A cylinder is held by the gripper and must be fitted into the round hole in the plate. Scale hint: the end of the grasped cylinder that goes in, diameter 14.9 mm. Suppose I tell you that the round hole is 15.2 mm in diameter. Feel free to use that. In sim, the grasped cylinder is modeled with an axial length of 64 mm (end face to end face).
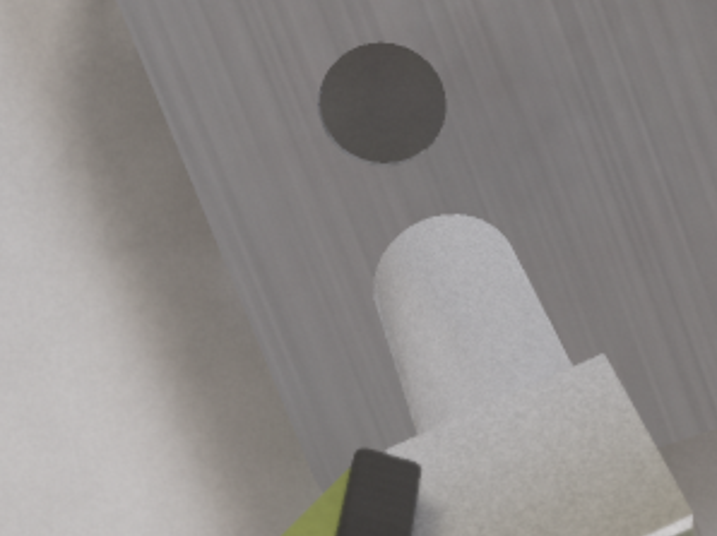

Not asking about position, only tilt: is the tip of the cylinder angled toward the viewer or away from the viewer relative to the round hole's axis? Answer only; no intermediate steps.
Toward

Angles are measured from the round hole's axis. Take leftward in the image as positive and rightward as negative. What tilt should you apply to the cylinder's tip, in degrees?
-16°

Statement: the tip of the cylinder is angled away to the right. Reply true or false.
false

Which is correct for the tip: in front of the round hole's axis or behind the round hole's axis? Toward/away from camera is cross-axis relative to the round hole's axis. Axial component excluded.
Behind

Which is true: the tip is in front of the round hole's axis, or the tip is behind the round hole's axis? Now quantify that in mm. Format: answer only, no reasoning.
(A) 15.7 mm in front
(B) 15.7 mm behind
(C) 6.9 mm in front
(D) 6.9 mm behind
D

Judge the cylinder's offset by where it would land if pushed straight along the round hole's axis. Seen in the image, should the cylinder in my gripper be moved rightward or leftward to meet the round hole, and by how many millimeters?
Leftward, 11.9 mm
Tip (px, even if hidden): [443, 273]
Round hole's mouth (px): [382, 105]
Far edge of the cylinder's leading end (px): [427, 320]
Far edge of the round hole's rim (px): [364, 164]
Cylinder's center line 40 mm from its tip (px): [531, 488]
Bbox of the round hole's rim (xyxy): [318, 42, 446, 166]
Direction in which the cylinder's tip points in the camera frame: [-0.25, -0.29, 0.92]
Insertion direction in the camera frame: [-0.01, -0.18, 0.98]
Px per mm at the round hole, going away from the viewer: 8.2
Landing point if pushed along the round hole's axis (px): [461, 186]
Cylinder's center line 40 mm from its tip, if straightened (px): [408, 442]
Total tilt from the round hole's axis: 16°
